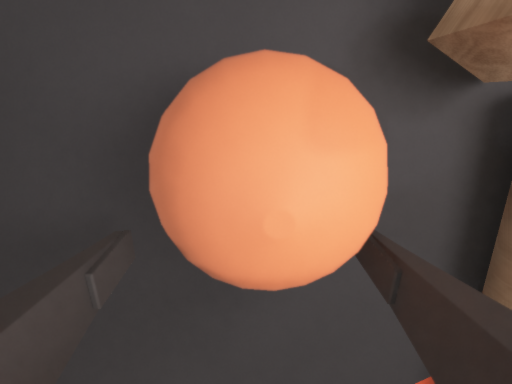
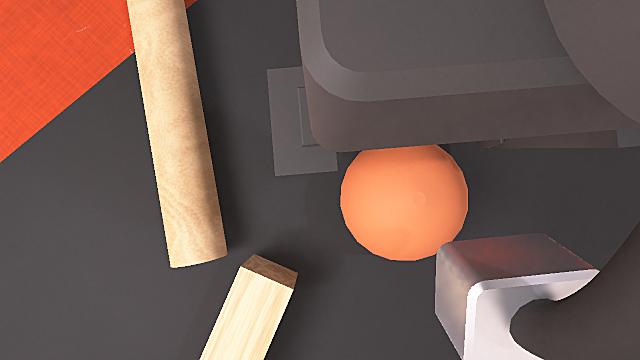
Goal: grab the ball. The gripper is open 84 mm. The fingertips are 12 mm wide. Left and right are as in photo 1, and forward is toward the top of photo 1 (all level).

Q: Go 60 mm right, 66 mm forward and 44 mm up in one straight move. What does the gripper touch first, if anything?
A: The ball
